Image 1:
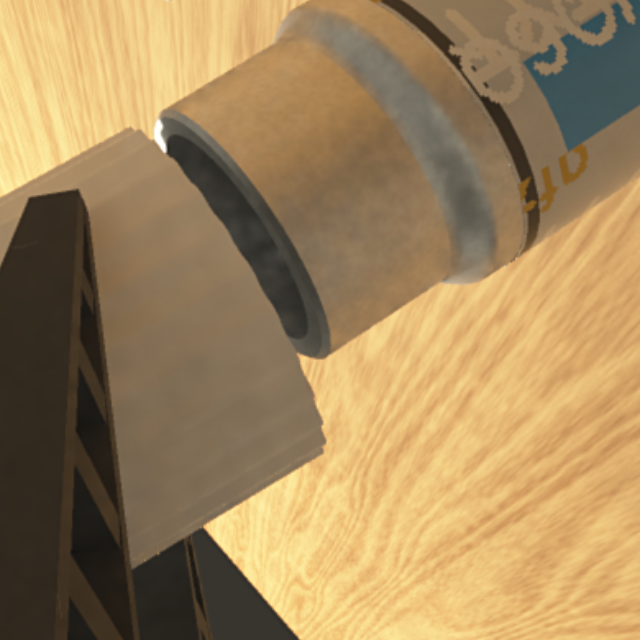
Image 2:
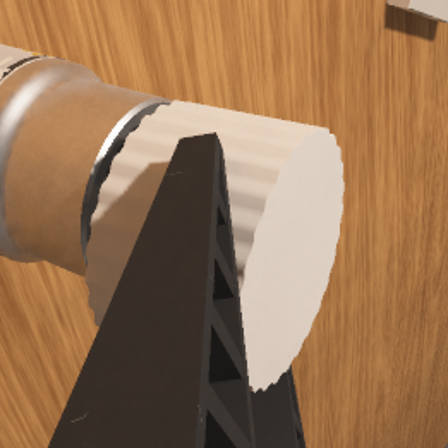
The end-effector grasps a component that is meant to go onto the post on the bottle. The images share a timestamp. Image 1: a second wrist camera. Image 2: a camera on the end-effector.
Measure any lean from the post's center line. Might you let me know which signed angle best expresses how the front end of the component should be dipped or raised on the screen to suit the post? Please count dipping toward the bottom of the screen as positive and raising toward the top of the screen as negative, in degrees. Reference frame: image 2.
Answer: -3°
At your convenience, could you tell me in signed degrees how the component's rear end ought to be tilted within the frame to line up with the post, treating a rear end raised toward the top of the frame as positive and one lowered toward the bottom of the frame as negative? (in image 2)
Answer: -3°
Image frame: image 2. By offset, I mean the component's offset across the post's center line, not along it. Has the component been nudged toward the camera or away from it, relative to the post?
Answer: Toward it
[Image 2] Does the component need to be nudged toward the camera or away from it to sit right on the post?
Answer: Away from it
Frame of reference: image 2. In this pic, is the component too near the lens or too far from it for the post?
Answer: Too near
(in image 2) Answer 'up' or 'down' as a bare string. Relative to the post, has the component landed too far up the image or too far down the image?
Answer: down
